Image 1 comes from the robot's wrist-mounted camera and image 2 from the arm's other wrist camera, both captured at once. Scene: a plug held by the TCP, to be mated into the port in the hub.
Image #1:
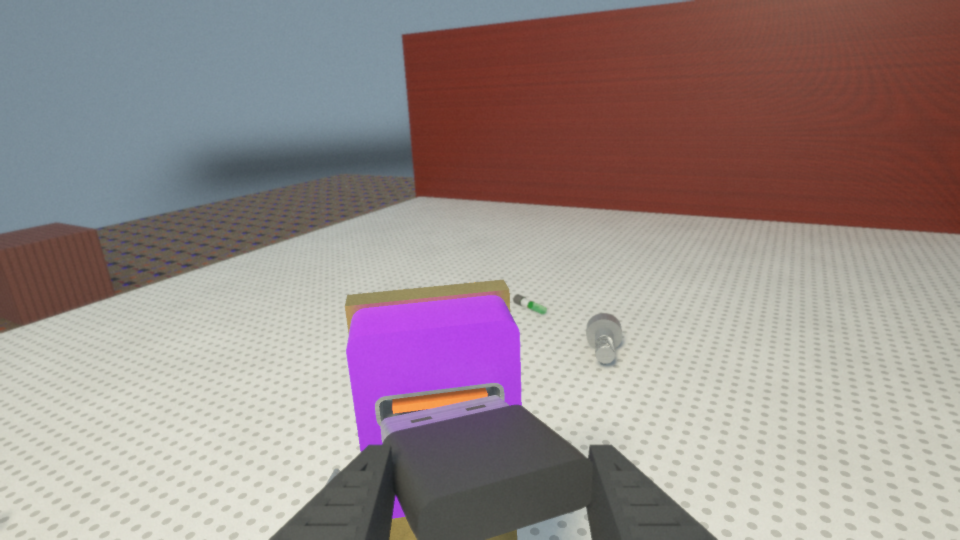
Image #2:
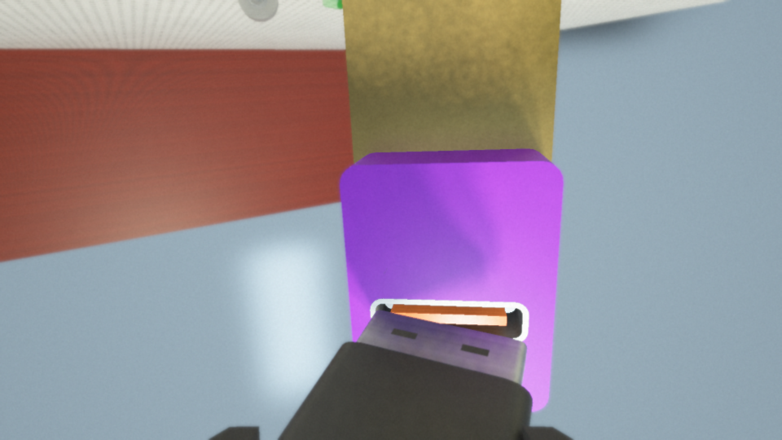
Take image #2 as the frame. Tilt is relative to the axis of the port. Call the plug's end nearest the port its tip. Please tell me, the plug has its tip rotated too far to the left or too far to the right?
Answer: Too far to the right.
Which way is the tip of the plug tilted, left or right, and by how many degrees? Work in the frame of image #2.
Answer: Right, 13 degrees
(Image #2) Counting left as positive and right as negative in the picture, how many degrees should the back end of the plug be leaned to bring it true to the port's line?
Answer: -13°
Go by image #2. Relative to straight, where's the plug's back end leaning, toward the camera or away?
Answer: It's leaning away from the camera.
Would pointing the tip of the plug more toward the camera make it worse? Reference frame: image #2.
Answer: Yes
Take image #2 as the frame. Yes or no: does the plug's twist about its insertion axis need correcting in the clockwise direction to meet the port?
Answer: No
